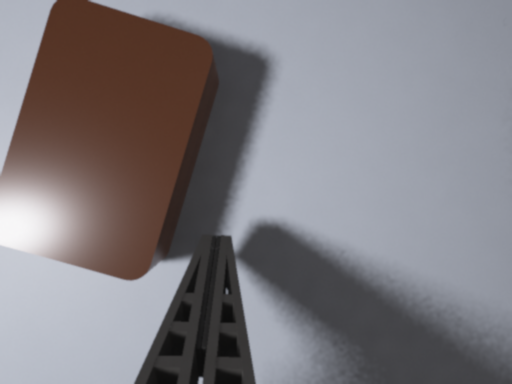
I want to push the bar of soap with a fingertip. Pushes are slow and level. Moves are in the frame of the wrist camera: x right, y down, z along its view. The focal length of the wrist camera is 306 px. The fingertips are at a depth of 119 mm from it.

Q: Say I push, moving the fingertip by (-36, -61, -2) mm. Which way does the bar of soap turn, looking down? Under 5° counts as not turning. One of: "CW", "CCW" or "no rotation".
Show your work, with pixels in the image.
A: The push goes from (217, 251) to (122, 92).
In the image, it goes mostly up.
The center of mass is at (116, 144). Projected to the push's height, it's at (112, 143).
The push's line passes right of the center of mass.
Pushing up, right of the center of mass, turns it counterclockwise.
Answer: CCW
